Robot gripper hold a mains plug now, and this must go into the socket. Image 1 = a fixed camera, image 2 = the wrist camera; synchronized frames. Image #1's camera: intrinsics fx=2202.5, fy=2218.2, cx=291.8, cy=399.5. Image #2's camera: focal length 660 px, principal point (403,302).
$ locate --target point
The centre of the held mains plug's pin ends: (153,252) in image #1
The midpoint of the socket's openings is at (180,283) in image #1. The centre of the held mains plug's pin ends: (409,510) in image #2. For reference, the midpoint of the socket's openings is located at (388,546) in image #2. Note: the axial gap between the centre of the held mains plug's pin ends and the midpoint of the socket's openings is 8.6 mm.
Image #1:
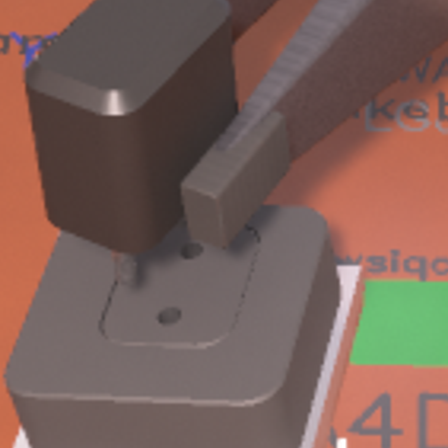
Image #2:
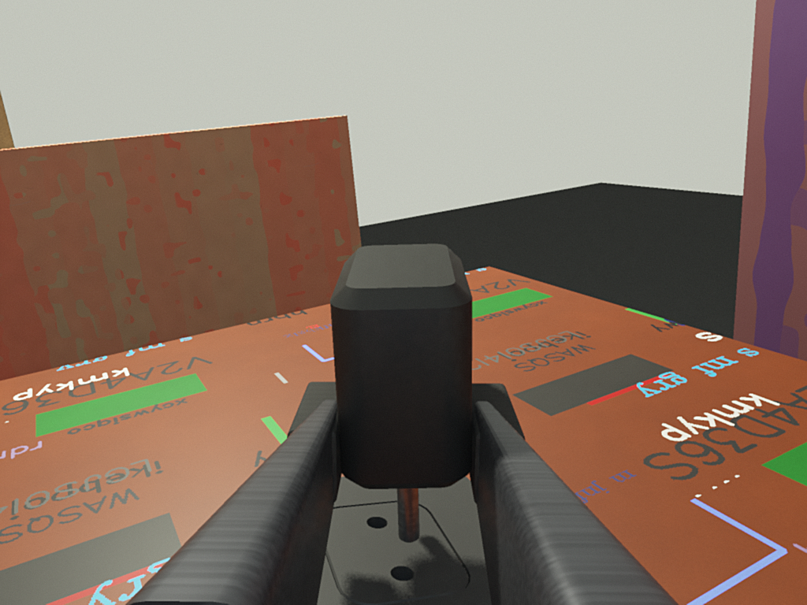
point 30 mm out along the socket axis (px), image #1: (148,172)
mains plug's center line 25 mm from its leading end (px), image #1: (142,157)
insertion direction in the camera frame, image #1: [0.17, 0.68, 0.72]
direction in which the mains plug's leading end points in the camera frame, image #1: [0.04, 0.68, 0.73]
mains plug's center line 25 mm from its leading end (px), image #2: (406,408)
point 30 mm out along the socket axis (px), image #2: (400,422)
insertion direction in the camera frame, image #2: [-0.09, 0.97, 0.24]
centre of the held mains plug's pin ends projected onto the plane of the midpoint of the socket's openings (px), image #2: (405,544)
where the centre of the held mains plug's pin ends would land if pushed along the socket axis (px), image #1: (162,282)
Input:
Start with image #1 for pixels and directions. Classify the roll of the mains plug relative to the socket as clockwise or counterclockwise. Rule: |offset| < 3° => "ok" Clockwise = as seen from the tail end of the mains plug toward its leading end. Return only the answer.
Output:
clockwise
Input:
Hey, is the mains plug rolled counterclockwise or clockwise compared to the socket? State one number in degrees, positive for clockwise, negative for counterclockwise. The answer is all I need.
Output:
+19
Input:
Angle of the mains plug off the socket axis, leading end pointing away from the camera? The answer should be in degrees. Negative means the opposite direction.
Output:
+2
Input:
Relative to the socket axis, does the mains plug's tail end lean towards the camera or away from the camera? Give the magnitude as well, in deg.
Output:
2° towards
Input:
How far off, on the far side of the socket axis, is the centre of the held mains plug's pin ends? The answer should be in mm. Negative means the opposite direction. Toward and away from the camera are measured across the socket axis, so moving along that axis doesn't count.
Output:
+1.7
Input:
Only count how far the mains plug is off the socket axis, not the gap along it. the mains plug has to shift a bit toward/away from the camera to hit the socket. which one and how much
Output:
toward, 1.7 mm
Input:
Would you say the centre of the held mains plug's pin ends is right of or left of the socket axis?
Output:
left
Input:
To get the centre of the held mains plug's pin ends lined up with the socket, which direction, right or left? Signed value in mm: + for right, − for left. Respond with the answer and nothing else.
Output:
+3.6
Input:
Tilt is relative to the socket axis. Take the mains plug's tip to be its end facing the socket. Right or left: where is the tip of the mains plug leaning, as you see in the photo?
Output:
left
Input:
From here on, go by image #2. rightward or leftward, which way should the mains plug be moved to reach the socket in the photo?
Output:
leftward
